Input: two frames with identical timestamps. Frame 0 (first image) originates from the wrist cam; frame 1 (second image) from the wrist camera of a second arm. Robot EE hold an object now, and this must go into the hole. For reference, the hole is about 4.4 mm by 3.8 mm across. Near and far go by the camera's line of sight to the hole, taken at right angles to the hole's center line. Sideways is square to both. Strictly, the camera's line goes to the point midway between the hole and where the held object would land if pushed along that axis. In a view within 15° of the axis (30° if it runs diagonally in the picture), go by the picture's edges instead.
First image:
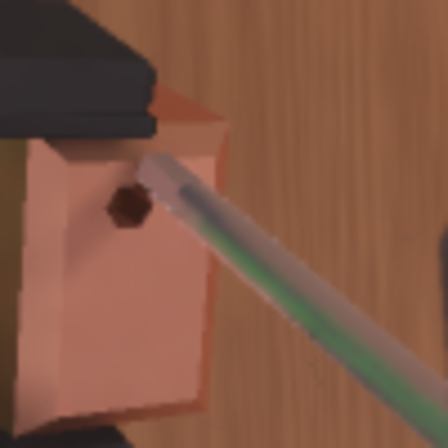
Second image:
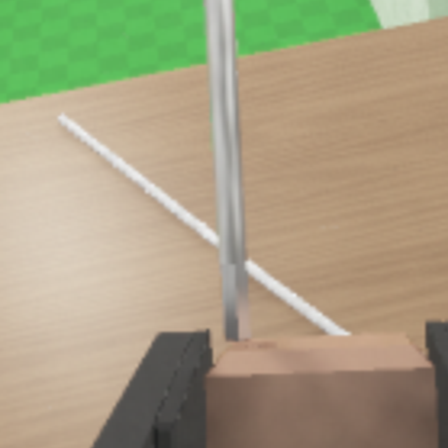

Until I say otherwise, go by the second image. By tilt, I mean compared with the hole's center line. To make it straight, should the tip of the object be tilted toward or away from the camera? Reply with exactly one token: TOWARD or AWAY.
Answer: TOWARD
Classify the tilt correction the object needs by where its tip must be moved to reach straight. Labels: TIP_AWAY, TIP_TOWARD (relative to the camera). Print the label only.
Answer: TIP_TOWARD
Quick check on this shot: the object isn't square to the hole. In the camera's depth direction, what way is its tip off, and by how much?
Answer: Away from the camera, 9.2°
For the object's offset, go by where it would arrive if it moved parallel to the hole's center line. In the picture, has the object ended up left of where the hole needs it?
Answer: Yes
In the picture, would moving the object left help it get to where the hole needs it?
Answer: No
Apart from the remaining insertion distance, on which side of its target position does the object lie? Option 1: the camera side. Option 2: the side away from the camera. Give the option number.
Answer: 2
